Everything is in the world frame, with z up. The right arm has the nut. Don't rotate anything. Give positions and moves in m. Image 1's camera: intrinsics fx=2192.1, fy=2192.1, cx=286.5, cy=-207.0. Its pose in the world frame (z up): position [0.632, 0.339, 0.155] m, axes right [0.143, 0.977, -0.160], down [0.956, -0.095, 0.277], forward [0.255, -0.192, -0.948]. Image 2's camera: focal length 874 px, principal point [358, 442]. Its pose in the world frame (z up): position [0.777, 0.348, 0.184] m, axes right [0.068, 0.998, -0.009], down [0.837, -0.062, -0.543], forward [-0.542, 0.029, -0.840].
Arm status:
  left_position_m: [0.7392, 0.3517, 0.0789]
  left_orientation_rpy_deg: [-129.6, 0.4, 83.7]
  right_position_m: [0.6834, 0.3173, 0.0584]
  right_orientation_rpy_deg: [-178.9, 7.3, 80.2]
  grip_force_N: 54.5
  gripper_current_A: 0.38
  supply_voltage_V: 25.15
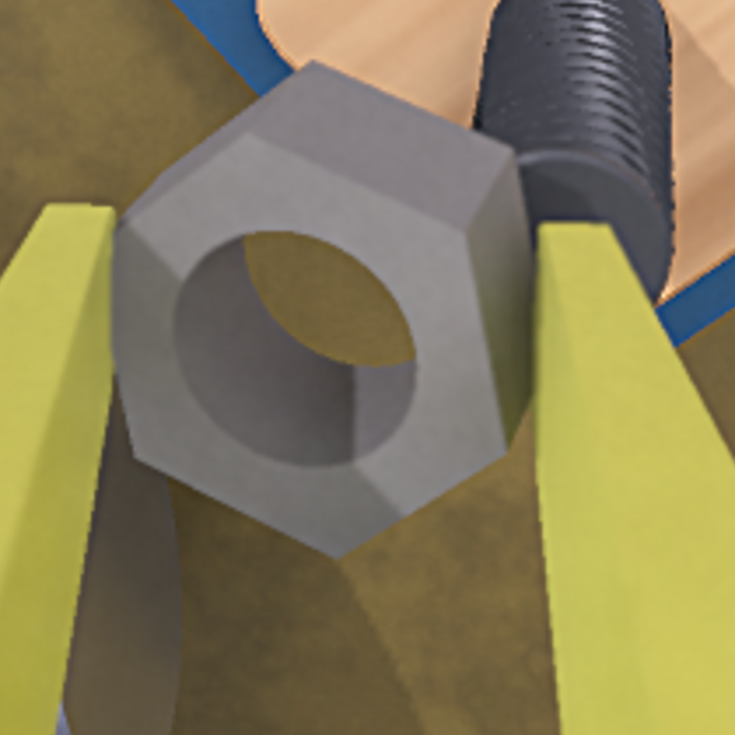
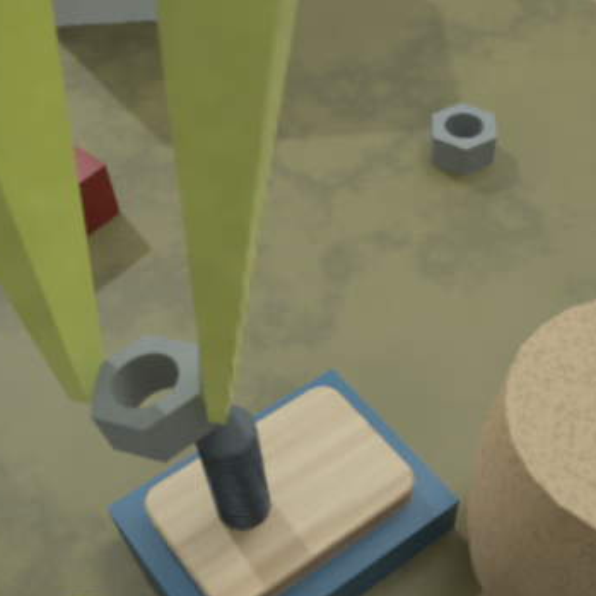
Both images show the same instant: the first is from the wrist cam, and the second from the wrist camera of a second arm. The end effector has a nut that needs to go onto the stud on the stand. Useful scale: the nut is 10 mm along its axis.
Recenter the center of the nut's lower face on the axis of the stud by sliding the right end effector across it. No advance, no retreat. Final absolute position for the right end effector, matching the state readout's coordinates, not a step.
[0.6853, 0.3277, 0.0584]
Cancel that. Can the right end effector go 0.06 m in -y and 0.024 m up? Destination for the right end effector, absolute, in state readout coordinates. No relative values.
[0.6834, 0.2573, 0.0824]
